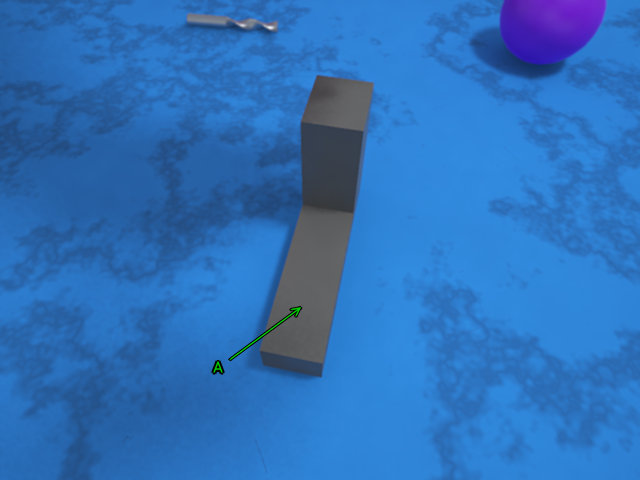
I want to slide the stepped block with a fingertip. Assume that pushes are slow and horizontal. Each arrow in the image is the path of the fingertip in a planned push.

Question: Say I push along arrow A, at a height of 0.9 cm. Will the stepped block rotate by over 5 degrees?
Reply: Yes
